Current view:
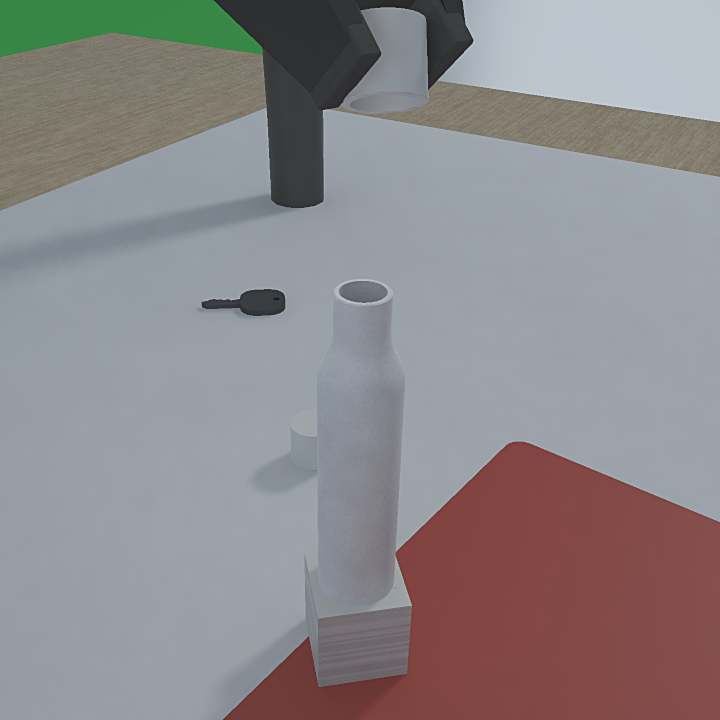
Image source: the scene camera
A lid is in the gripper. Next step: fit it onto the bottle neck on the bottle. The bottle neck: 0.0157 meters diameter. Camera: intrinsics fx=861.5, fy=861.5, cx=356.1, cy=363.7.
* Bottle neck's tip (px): (363, 291)
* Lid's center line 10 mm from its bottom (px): (383, 60)
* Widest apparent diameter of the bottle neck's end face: 60 px
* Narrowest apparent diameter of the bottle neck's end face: 27 px
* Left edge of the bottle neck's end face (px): (333, 290)
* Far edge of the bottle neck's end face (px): (363, 278)
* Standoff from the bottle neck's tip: 47.9 mm
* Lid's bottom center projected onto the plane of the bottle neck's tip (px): (378, 287)
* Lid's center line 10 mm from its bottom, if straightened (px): (386, 59)
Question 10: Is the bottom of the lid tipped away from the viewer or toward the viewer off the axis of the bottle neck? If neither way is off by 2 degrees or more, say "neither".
Toward
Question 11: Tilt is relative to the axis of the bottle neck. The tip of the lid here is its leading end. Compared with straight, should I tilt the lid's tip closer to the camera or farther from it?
Farther from the camera.
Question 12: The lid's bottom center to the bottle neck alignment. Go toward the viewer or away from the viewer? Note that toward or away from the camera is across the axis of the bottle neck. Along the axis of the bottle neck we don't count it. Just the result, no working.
Toward
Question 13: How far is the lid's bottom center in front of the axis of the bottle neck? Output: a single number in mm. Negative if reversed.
-2.9
